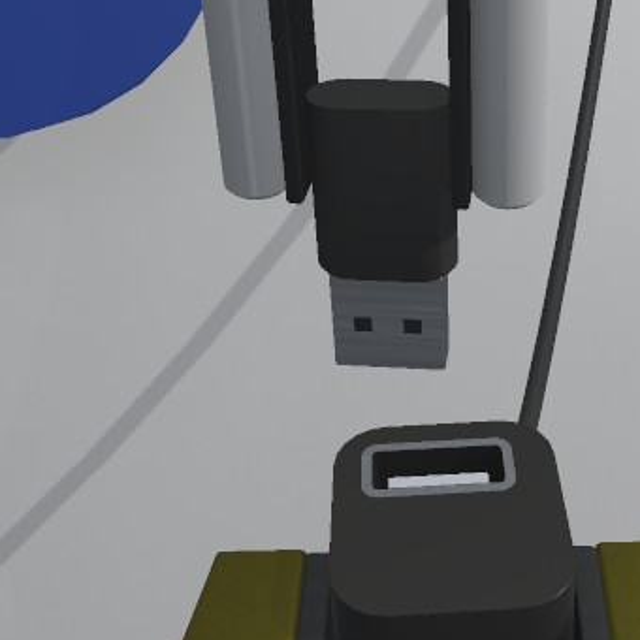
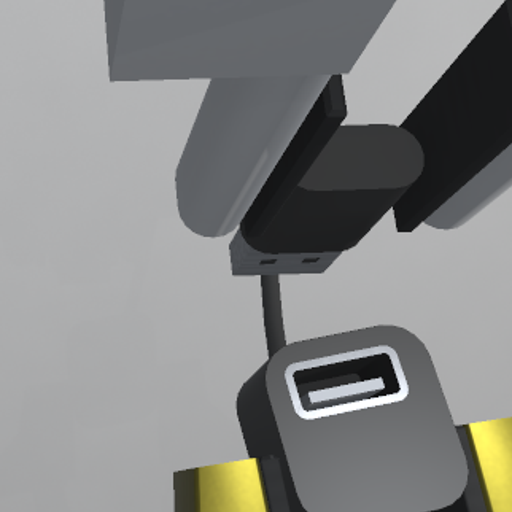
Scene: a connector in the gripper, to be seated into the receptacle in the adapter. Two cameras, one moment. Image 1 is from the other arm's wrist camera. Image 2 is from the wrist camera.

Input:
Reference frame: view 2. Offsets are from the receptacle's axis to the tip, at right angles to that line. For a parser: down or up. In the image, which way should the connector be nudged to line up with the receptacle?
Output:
down
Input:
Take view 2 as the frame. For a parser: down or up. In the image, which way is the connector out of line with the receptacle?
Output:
up
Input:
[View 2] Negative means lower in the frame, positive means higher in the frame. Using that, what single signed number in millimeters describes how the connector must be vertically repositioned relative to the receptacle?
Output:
-16 mm
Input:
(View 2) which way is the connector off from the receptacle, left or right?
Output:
left
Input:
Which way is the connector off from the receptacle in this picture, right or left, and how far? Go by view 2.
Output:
Left, 7 mm
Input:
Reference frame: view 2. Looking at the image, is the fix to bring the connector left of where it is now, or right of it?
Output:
The fix is to bring it right.
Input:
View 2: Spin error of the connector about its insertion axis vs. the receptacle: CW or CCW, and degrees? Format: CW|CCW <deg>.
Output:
CW 9
